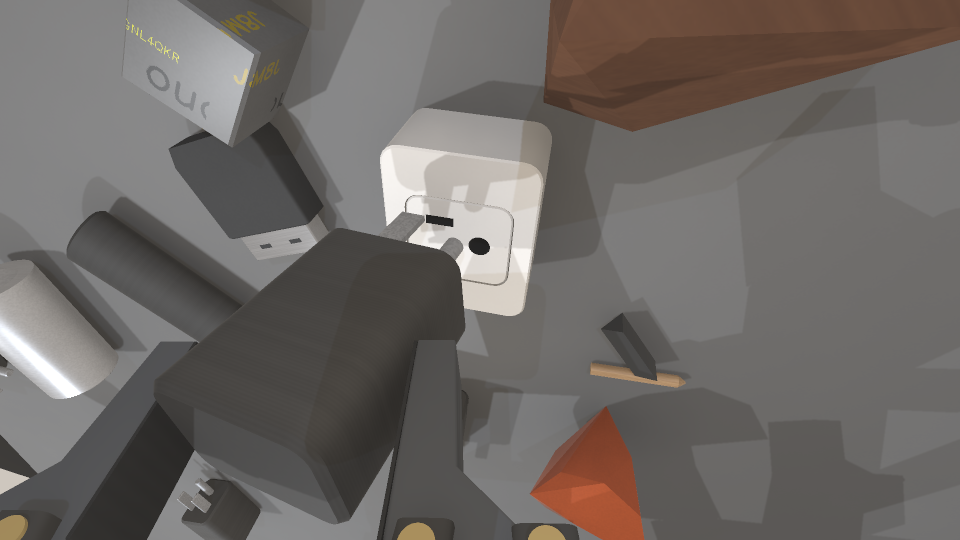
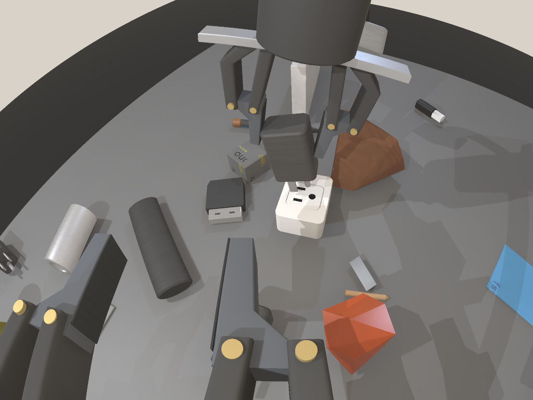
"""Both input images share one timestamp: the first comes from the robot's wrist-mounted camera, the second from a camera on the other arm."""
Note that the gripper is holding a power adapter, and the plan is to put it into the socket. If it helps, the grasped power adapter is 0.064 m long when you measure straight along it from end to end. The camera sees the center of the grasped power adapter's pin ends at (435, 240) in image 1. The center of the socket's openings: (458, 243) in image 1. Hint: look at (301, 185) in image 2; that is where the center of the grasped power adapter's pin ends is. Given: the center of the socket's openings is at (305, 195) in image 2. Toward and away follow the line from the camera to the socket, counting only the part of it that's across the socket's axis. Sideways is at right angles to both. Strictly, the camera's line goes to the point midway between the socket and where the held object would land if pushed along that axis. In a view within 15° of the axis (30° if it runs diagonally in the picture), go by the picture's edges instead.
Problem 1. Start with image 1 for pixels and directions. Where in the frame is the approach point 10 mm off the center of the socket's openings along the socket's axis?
(448, 265)
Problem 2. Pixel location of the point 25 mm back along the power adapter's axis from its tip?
(382, 301)
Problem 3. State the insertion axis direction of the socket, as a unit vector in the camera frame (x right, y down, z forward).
[0.20, -0.63, 0.75]
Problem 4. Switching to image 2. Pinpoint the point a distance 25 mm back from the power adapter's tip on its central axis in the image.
(295, 164)
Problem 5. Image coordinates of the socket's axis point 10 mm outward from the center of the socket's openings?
(305, 187)
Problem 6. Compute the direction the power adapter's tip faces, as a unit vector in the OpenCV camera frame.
[0.25, 0.65, 0.71]
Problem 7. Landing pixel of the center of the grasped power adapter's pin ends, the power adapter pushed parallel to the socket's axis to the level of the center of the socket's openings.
(301, 190)
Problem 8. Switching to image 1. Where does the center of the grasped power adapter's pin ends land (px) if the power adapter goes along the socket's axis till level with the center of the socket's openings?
(441, 226)
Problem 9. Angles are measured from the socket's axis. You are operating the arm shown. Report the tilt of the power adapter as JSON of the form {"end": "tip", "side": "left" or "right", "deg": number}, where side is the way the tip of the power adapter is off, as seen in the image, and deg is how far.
{"end": "tip", "side": "right", "deg": 11}
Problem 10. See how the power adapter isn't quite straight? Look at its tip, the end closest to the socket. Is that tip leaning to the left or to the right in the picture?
Right
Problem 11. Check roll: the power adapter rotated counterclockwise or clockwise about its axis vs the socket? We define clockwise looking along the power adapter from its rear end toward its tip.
counterclockwise
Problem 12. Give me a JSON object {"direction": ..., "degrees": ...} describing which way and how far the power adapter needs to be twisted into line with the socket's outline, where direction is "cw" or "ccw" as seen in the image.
{"direction": "cw", "degrees": 6}
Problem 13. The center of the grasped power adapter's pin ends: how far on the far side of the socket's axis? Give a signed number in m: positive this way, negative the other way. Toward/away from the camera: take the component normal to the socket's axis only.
-0.0027
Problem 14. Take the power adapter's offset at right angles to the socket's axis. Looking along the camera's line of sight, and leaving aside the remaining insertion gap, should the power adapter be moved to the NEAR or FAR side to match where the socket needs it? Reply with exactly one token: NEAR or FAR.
FAR
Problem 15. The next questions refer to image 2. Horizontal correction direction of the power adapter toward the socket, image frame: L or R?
R
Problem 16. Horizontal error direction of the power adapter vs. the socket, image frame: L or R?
L
